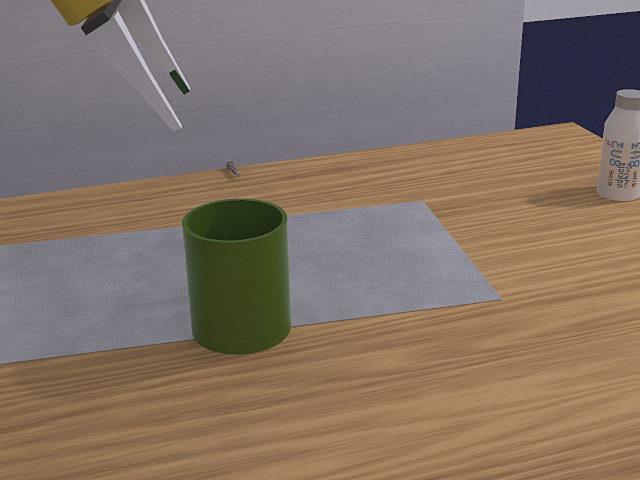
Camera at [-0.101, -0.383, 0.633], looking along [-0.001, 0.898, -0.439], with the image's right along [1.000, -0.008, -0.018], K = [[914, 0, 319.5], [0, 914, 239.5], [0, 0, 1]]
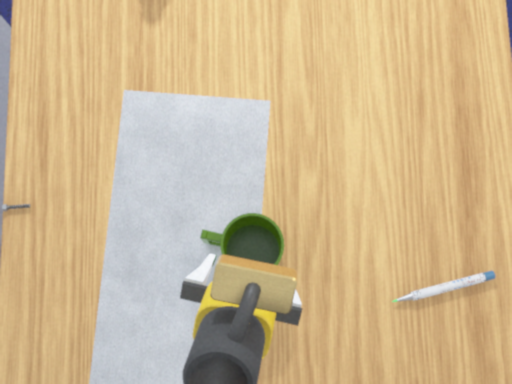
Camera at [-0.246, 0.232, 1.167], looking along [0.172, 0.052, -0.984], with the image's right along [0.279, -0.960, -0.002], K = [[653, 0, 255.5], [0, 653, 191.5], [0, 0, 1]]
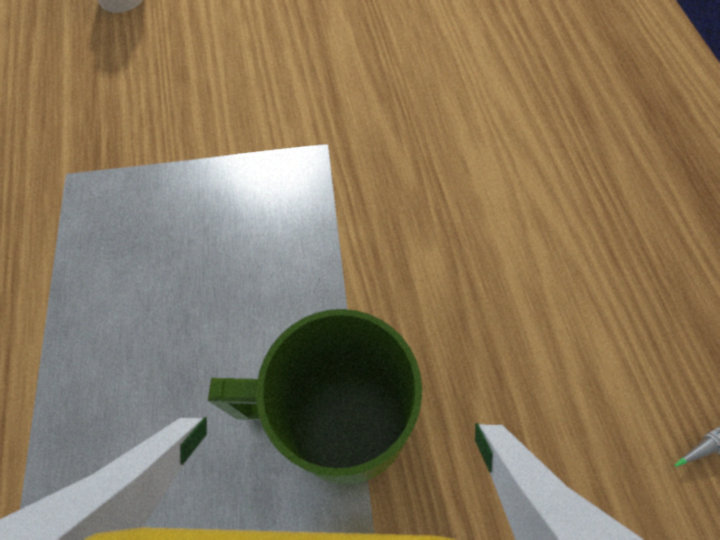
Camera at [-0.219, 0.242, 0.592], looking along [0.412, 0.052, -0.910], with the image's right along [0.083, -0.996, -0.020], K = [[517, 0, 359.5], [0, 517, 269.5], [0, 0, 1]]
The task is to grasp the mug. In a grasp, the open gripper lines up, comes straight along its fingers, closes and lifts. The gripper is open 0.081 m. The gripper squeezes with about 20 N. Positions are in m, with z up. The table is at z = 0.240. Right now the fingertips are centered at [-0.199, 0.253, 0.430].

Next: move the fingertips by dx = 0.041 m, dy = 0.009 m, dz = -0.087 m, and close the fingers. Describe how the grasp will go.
The fingers miss it, and close on air.

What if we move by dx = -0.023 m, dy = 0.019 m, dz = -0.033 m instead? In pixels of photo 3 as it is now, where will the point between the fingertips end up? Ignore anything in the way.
[281, 507]

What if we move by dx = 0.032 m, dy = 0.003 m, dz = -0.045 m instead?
[347, 360]
